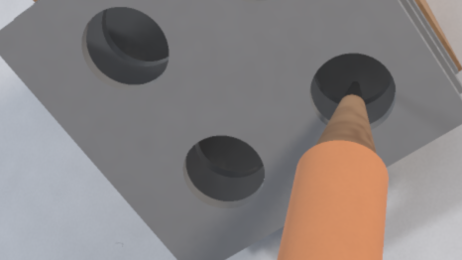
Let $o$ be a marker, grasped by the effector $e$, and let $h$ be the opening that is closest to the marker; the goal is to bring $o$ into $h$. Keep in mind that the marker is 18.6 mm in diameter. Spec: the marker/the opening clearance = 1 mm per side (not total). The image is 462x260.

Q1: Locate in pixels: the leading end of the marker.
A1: [355, 84]
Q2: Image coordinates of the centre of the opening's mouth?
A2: [352, 94]
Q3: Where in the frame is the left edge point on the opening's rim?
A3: [309, 94]
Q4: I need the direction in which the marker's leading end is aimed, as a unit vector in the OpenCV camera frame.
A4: [0.11, -0.61, 0.78]
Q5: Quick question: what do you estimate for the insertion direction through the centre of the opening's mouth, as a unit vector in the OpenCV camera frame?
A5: [0.03, -0.44, 0.90]
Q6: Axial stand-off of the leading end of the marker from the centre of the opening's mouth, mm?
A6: 3.3 mm
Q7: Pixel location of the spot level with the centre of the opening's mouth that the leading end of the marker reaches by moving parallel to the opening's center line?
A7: [355, 79]
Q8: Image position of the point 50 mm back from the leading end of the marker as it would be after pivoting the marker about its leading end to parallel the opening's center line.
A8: [354, 184]
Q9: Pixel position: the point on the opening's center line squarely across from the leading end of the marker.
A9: [352, 99]
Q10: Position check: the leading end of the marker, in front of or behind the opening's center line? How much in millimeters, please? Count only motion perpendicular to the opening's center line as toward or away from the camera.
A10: in front, 3.7 mm
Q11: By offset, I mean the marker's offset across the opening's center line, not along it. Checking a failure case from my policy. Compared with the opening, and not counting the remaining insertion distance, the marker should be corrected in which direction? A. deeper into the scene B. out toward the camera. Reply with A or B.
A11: A
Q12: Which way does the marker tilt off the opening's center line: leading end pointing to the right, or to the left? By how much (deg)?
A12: right, 4°
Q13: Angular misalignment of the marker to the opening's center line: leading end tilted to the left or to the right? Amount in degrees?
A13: right, 4°
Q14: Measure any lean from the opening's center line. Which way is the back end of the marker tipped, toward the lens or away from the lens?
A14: Away from the lens
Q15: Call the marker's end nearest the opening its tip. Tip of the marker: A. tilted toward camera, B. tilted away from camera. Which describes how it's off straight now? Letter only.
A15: A
